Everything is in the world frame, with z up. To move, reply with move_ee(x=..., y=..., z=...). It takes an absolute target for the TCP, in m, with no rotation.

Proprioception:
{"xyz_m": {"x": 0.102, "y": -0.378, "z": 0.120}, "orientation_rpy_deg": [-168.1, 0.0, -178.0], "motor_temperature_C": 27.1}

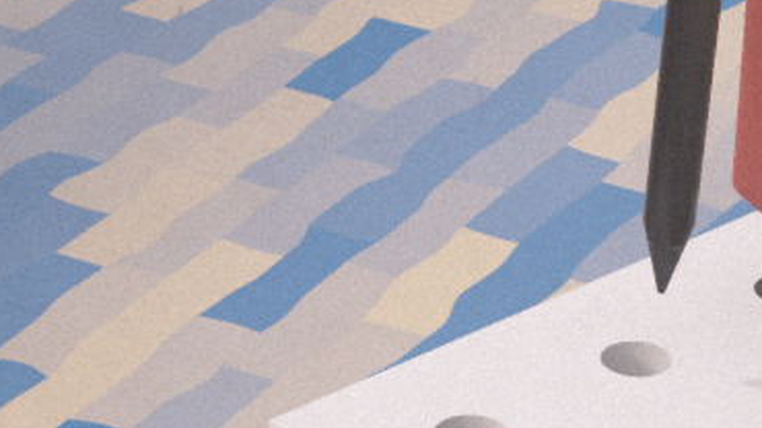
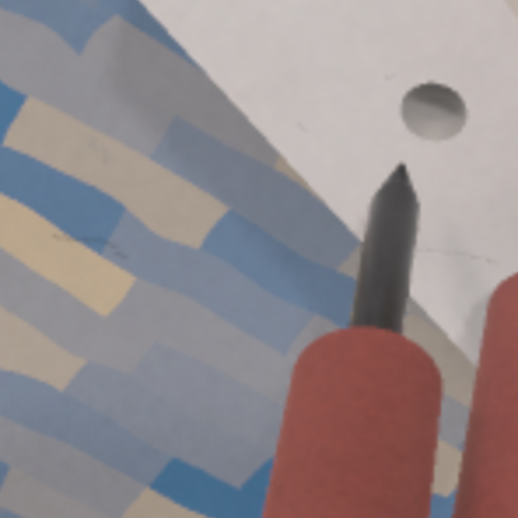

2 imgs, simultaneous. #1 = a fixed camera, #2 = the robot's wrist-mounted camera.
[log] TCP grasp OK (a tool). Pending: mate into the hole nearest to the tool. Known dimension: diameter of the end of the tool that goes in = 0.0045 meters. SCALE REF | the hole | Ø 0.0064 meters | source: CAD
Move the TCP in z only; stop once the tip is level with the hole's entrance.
move_ee(x=0.102, y=-0.378, z=0.112)
